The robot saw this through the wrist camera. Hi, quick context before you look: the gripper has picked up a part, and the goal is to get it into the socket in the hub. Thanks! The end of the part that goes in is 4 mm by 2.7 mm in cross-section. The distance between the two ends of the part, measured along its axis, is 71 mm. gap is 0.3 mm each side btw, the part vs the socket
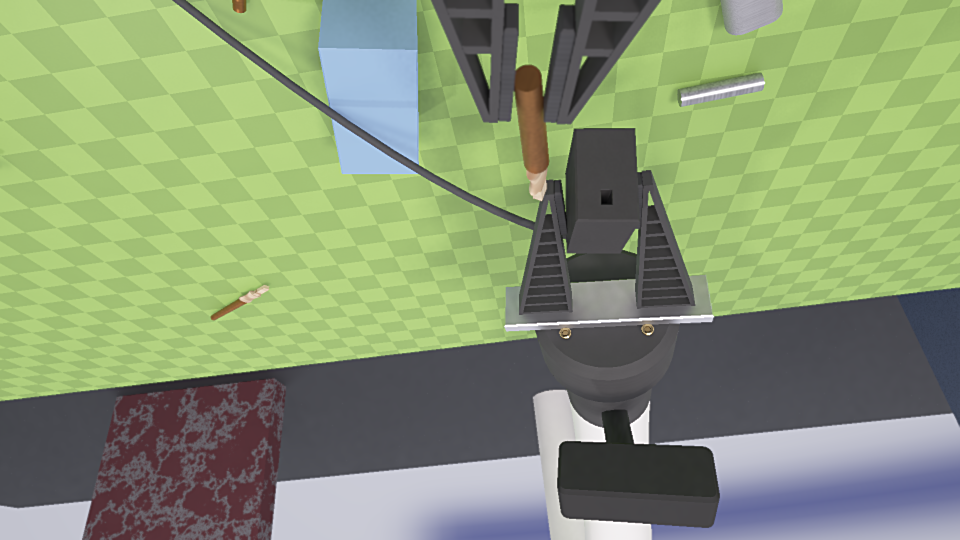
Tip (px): [539, 193]
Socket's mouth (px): [606, 196]
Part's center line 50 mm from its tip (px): [532, 125]
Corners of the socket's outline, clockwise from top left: [600, 189], [612, 189], [612, 204], [601, 204]
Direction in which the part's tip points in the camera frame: [0.13, 0.15, 0.98]
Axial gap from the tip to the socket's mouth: 0.001 m
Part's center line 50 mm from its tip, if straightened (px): [549, 102]
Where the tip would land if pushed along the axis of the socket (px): [539, 194]
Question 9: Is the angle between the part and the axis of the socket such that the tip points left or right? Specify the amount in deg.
Right, 2 degrees
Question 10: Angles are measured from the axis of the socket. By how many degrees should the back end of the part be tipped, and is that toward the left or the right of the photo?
2°, toward the right.
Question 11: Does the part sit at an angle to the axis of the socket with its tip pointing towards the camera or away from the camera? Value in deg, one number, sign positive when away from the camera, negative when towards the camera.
7
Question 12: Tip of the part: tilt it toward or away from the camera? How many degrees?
Toward, 7°
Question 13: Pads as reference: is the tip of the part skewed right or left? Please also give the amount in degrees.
Right, 7 degrees
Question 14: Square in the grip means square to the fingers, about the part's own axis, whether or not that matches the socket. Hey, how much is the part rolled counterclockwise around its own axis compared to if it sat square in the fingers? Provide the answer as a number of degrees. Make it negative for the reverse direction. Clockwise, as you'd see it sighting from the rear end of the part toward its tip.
-19
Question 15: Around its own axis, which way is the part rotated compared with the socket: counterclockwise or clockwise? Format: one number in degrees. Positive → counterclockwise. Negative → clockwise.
-20
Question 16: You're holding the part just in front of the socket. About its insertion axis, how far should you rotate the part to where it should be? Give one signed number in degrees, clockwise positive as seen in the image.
-20°
